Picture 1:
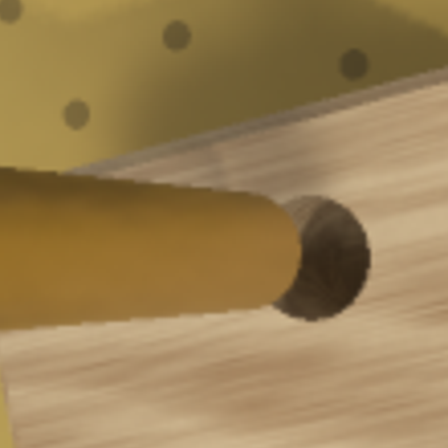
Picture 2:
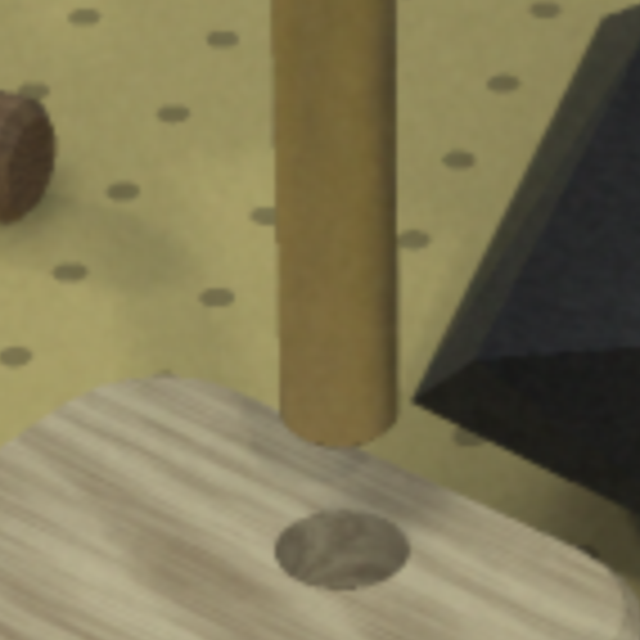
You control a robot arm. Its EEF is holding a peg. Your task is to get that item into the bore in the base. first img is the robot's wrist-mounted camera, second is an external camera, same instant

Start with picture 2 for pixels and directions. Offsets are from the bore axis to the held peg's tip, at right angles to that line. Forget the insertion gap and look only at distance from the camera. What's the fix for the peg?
Move it toward the camera.
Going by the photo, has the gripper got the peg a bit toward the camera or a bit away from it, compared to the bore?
A bit away from the camera, 1.0 mm.
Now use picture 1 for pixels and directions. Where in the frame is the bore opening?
[310, 258]
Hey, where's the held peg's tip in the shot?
[249, 251]
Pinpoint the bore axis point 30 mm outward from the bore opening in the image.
[155, 261]
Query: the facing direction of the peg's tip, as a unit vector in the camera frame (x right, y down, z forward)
[0.24, 0.01, 0.97]
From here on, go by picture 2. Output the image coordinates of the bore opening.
[342, 549]
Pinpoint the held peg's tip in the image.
[339, 421]
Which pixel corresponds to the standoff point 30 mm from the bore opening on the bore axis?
[335, 229]
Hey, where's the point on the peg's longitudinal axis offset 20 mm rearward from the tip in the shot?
[336, 202]
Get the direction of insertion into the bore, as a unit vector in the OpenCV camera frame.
[0.01, 0.72, 0.69]
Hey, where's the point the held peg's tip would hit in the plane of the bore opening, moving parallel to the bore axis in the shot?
[342, 542]
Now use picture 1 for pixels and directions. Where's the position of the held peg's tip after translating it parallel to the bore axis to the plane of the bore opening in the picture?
[302, 251]
